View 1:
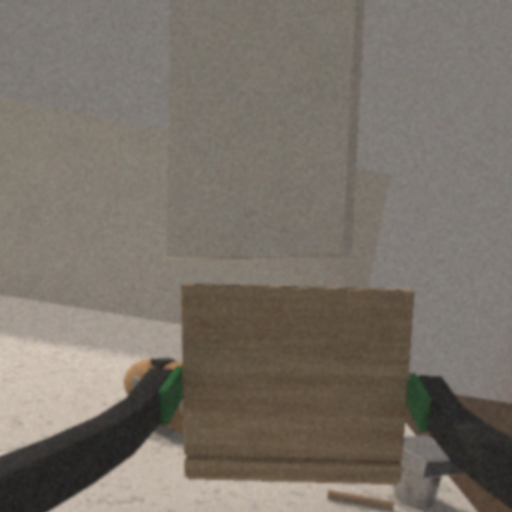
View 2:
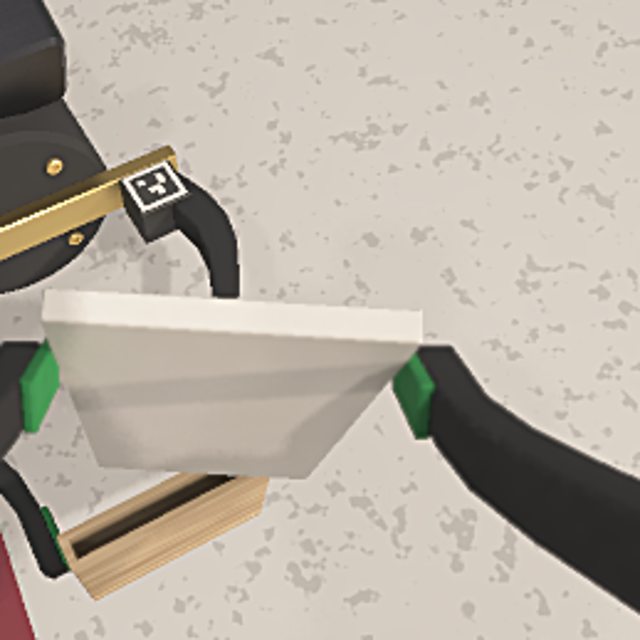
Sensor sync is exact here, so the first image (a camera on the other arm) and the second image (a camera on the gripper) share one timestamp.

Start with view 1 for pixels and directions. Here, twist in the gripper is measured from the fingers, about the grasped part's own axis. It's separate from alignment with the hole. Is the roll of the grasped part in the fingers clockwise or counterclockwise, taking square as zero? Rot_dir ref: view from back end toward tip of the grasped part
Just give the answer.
clockwise
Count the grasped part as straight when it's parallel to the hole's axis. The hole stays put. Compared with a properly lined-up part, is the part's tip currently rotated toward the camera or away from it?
The tip is rotated 6° toward the camera.
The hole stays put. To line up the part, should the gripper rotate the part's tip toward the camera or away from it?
Rotate the tip 6° away from the camera.
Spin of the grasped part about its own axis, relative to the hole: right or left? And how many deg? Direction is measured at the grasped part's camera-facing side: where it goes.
31° left
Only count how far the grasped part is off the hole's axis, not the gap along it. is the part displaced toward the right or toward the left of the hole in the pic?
toward the left
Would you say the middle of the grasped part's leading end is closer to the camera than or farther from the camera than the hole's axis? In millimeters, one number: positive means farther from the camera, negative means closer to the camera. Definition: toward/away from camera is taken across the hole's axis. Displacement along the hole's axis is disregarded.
-1.7
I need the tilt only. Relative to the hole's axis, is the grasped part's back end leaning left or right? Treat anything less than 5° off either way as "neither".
neither
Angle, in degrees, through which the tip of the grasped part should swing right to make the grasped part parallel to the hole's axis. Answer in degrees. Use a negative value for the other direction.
1
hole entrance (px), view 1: (297, 287)
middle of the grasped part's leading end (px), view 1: (250, 257)
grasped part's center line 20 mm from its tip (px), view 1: (253, 160)
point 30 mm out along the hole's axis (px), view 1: (301, 141)
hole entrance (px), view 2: (166, 501)
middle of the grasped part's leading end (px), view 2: (202, 464)
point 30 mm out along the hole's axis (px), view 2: (161, 461)
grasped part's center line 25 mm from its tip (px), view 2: (207, 439)
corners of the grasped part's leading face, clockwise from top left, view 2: (100, 448), (305, 461), (305, 479), (99, 467)
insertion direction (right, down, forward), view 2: [0.01, 0.45, 0.89]
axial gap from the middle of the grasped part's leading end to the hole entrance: 6.1 mm
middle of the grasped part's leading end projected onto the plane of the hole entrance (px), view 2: (202, 472)
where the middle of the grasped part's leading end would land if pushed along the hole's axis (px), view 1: (250, 286)
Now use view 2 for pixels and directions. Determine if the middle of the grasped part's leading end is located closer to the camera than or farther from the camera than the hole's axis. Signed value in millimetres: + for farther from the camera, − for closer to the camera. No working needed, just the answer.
6.1
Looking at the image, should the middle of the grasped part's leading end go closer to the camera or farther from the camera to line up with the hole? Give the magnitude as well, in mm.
6.1 mm closer
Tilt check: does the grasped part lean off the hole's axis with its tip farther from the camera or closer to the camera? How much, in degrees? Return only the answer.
6° farther
